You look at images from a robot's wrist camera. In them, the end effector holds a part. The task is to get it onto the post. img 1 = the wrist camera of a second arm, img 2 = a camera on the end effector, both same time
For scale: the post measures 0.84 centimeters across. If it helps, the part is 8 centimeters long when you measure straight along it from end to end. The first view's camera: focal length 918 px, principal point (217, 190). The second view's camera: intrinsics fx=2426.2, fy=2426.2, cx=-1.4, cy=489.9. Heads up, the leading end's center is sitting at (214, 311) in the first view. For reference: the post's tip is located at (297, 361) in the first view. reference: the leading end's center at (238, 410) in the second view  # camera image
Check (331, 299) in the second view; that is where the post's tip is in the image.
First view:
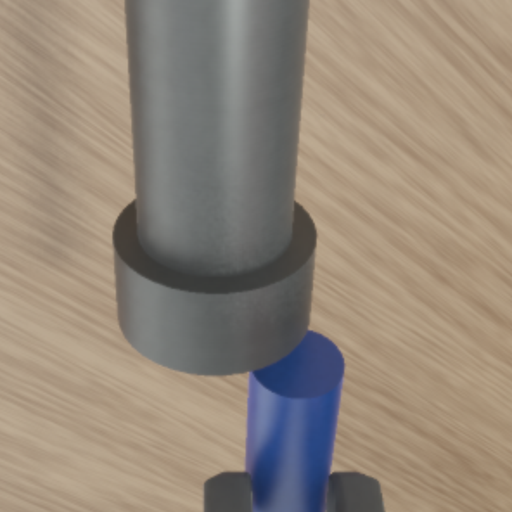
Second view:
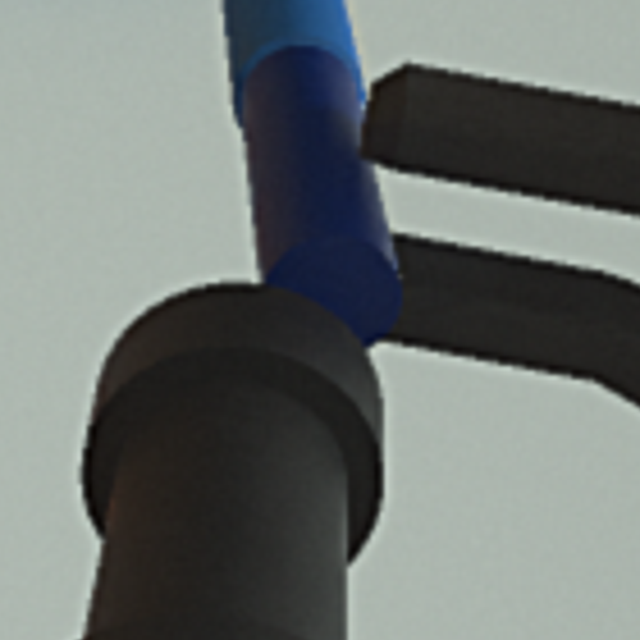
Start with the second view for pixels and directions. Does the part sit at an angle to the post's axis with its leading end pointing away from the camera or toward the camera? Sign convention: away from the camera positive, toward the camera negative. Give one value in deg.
1

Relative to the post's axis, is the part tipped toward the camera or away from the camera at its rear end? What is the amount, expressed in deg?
Toward, 1 degree

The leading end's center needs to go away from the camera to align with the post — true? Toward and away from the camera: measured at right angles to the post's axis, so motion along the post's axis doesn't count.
No

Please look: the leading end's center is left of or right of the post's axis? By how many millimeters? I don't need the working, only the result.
Left, 6.3 mm

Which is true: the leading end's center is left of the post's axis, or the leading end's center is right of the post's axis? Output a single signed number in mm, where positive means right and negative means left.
-6.3

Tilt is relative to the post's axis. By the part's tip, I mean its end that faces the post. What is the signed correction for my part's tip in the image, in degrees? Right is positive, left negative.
-5°
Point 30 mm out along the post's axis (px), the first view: (324, 58)
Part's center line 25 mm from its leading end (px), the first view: (216, 53)
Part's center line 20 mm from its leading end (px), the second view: (221, 585)
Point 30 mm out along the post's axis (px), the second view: (375, 569)
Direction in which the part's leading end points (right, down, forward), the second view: [0.13, -0.49, 0.86]
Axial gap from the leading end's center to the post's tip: 1.9 mm
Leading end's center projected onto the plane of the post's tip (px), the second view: (237, 395)
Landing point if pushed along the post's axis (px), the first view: (213, 326)

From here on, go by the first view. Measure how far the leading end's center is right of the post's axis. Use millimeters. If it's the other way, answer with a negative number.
-7.6
